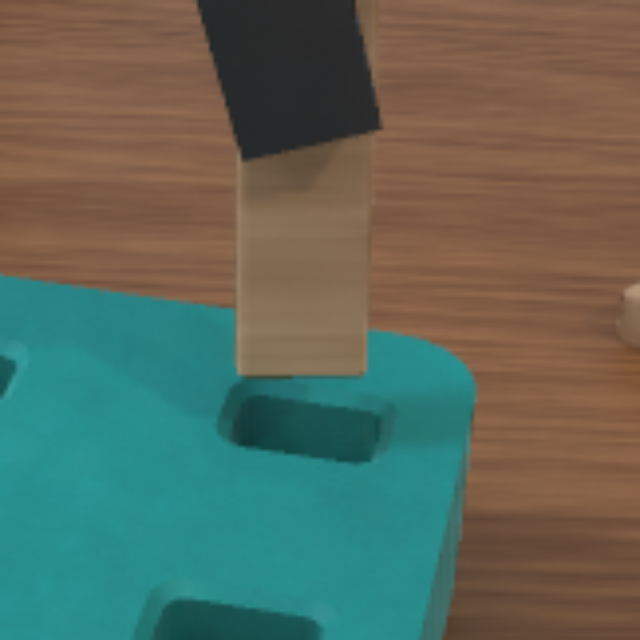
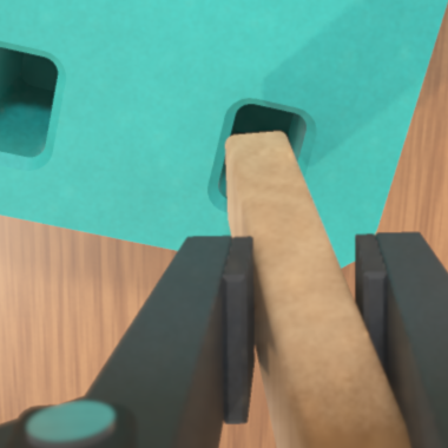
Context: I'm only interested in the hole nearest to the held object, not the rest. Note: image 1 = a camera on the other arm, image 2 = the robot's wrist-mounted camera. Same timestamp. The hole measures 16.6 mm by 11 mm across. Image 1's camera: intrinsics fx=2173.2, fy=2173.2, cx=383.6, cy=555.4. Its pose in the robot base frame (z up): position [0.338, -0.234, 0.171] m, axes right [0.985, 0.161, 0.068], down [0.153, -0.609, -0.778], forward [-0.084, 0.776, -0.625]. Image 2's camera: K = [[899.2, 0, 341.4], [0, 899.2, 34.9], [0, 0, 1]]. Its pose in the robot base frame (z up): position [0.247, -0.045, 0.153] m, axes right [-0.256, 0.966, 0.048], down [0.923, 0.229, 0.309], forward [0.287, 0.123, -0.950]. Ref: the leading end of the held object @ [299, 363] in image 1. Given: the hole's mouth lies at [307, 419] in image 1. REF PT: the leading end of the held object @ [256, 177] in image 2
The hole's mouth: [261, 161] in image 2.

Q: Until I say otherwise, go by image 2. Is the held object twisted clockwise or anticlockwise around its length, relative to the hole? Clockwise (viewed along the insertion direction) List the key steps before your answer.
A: Across its tip, its midline runs from [230, 180] to [283, 175]
Matched to the hole, that would run from [230, 174] to [282, 181]
So it's rolled about 14° anticlockwise
=> Anticlockwise
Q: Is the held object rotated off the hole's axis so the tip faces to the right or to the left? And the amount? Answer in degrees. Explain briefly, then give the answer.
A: Tip at [256, 177]
50 mm back along its center line: [328, 416]
If it were straight, that would be at [233, 432]
The difference has a component of 93.4 px to the right
At about 11.03 px/mm, that's 93.4 / 11.03 = 8.5 mm
Its back end leans asin(8.5 / 50) = 10° that way, so its tip points to the left
=> Left, 10°
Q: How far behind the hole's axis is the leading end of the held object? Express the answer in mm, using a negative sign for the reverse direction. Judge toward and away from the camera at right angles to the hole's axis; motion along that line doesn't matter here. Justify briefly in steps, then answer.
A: Image 2: tip at [256, 177], hole at [261, 161]
Image 1: tip at [299, 363], hole at [307, 419]
Let g be the gap along the axis, d the offset away from image 2's camera, and s the offset to the right in image 2
s ≈ -0.5 mm
In image 2 it looks 2.4 mm out along the axis: 0.44 g + 0.9 d = 2.4
In image 1 it looks 6.1 mm out along the axis: 0.82 g + 0.58 s = 6.1
Solving: g = 7.8 mm, d = -1.1 mm
=> -1.1
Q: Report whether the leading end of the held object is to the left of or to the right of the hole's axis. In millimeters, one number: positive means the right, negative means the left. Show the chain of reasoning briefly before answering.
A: Tip at [256, 177], hole at [261, 161]
Gap along the axis ≈ 7.8 mm
Pushed straight in, it lands at [259, 154]
Its miss has a component of 3.2 px to the left
Scale that way ≈ 6.63 px/mm
Offset = 3.2 / 6.63 = 0.5 mm
=> -0.5
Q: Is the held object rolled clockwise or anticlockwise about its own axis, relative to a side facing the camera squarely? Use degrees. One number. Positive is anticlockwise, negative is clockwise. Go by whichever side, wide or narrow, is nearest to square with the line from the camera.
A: -14
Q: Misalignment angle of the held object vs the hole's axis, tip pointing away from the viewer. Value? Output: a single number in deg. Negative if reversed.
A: 2
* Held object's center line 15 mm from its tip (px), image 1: [302, 235]
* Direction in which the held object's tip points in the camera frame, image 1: [-0.04, 0.87, 0.48]
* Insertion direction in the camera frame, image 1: [-0.07, 0.78, 0.62]
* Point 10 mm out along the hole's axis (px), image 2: [259, 192]
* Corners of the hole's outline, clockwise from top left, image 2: [238, 104], [310, 120], [284, 216], [214, 201]
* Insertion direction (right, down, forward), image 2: [-0.05, -0.31, 0.95]
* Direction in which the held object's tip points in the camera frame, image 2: [-0.22, -0.29, 0.93]
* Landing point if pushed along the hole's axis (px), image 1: [296, 421]
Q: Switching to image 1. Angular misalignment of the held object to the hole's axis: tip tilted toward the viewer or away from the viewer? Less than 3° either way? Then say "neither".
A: Toward
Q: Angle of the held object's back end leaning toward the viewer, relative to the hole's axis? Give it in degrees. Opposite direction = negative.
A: -10
